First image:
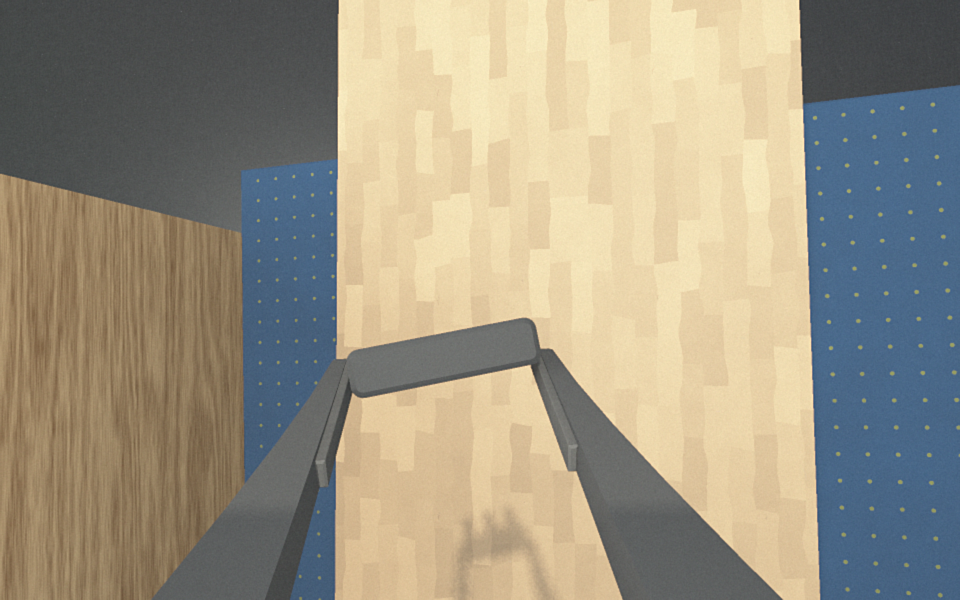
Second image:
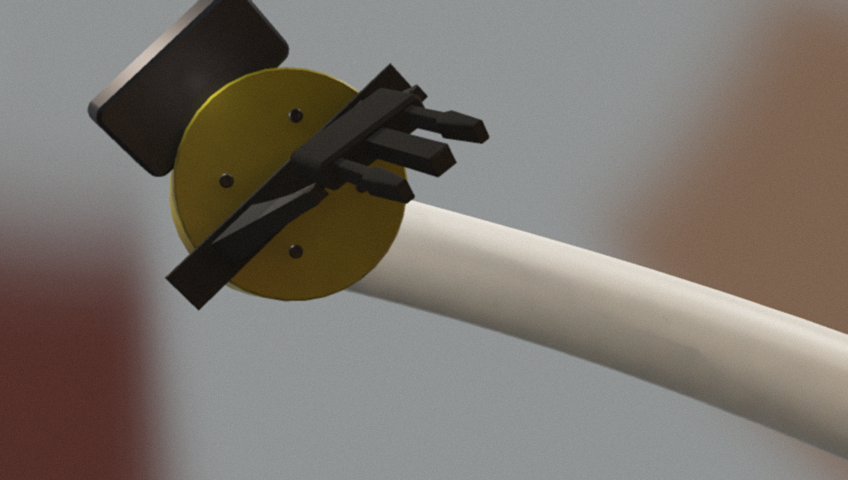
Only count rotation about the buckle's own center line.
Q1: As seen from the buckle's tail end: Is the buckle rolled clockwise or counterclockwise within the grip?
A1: Counterclockwise
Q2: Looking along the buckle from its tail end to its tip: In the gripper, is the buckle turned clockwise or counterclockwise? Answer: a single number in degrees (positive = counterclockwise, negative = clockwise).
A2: 8
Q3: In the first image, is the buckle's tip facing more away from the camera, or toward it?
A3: Away
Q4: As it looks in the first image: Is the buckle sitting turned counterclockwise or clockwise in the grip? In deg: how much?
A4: Counterclockwise, 8°
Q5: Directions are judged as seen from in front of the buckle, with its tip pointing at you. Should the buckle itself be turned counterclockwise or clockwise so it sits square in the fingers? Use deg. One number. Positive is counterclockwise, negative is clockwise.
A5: 8
